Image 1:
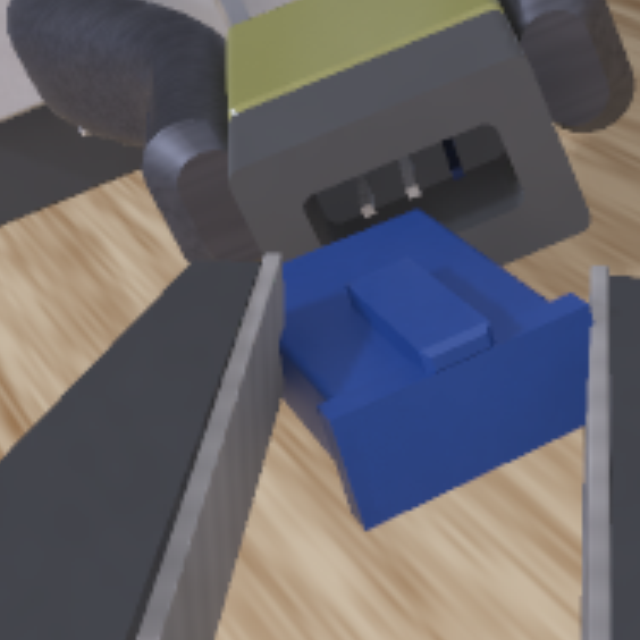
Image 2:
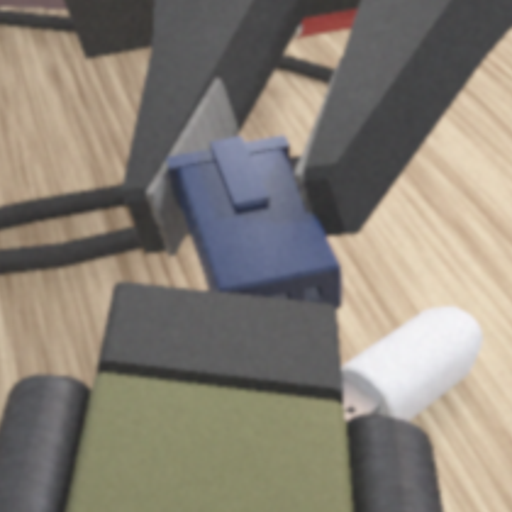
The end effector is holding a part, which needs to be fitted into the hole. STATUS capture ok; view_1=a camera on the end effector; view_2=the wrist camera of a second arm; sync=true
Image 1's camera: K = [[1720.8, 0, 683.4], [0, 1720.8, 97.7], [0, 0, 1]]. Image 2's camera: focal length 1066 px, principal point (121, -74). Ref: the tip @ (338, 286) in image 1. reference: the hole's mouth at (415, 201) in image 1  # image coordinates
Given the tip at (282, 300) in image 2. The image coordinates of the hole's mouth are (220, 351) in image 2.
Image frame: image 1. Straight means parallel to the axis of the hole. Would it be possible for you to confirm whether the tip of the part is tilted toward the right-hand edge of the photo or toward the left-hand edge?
It is tilted toward the left-hand edge.
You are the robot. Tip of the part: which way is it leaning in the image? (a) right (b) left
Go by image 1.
b
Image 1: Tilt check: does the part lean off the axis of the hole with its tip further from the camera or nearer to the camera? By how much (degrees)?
5° further
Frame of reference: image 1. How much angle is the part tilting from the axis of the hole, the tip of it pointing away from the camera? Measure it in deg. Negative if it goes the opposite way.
5
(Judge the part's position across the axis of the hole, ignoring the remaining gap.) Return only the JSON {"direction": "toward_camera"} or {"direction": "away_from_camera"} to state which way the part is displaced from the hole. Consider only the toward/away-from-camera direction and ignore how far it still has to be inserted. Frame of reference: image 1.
{"direction": "away_from_camera"}
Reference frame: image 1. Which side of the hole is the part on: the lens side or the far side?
the far side
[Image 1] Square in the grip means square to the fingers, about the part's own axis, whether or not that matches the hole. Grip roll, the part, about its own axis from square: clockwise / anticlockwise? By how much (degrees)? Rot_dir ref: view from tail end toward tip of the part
18° anticlockwise
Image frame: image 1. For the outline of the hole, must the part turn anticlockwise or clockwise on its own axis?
Anticlockwise
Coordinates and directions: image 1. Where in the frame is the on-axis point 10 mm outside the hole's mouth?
(434, 273)
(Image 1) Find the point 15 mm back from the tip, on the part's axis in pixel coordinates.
(434, 373)
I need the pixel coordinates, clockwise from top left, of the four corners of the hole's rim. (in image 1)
(298, 200), (493, 119), (528, 203), (339, 283)
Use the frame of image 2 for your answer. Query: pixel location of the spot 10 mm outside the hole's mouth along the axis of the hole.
(225, 276)
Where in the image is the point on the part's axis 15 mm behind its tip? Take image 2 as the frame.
(241, 200)
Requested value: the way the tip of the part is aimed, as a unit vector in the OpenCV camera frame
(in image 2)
[0.16, 0.39, -0.91]
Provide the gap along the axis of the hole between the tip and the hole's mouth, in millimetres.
7.2
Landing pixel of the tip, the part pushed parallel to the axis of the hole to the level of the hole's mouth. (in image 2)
(282, 356)
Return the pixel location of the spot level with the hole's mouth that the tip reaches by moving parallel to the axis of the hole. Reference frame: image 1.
(331, 233)
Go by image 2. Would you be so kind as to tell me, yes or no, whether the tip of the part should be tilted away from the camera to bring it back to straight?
No
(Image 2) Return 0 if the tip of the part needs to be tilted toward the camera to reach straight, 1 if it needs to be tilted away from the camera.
0
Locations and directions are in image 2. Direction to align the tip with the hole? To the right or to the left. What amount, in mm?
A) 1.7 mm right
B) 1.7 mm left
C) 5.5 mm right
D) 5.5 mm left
D
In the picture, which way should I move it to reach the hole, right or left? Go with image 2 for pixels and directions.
left
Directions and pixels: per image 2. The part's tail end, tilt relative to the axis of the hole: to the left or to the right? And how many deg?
17° left
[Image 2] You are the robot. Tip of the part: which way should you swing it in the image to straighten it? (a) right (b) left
b
